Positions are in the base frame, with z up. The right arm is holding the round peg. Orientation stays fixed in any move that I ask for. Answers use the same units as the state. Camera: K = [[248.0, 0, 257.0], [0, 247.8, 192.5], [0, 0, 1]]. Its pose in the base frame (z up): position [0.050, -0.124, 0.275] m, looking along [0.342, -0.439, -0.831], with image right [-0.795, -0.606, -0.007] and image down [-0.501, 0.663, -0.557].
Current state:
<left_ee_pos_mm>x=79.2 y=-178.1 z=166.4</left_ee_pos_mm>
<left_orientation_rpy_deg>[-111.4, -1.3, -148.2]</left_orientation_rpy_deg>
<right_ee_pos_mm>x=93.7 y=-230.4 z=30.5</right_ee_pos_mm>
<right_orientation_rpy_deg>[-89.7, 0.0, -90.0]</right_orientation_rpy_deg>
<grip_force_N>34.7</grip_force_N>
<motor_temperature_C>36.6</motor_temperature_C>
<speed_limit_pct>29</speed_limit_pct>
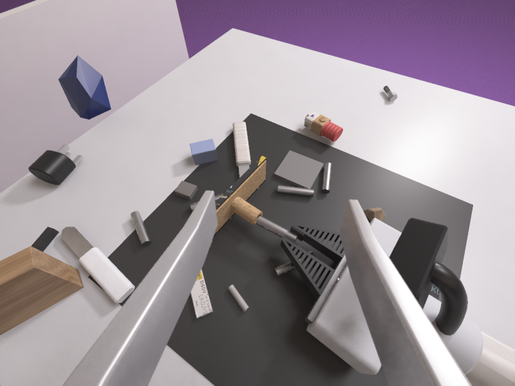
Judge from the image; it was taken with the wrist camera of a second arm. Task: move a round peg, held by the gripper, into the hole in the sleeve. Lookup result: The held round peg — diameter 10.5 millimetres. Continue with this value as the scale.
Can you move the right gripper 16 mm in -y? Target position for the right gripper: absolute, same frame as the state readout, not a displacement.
x=93.7 y=-246.4 z=30.5
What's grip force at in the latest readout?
34.7 N
